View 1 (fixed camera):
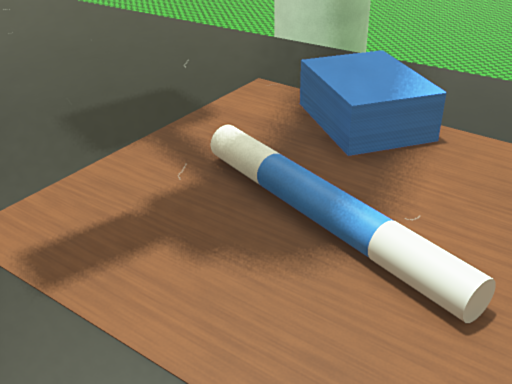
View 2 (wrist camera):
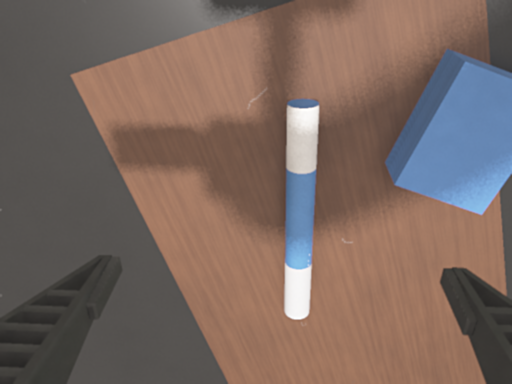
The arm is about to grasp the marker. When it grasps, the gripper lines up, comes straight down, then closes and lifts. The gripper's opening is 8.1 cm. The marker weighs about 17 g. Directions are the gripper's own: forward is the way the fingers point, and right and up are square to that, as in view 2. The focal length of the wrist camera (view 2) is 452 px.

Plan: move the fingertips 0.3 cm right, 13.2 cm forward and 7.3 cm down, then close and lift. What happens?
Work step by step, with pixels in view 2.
Open fingertips: (215, 220) and (354, 224)
Their height above the table: 0.7 cm
Way in: clear.
The fingers overlap it by 0.9 cm from their tips.
Width at the pads: 1.5 cm
Once gripped, the pads press on it head-on.
Weight: about 17 g
Center of mass: (299, 220), 0.2 cm horizontally from the middle of where it's gripped
The pads can hold that.
Answer: It's held firmly, and lifts cleanly.
